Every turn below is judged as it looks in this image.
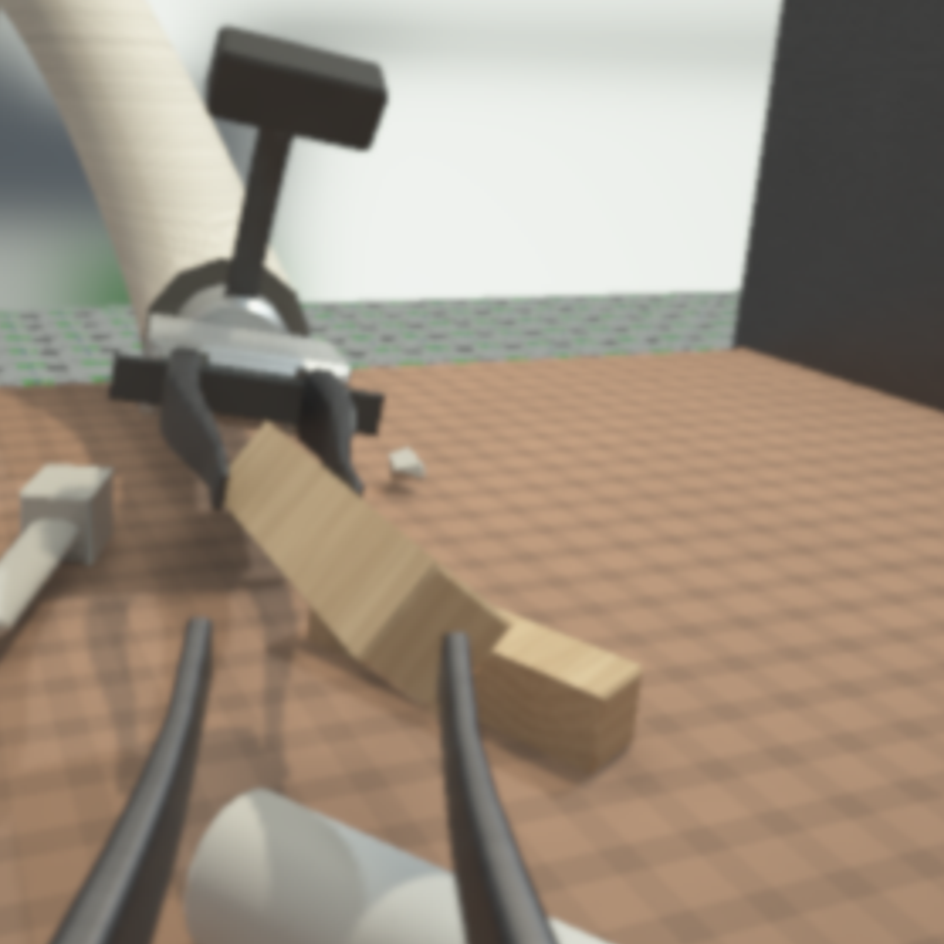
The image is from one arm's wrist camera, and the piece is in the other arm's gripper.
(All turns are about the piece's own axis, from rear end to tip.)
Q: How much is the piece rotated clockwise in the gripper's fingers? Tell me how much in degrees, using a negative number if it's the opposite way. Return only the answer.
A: 32
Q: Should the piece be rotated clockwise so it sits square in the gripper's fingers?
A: no
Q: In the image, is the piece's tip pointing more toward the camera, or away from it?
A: toward
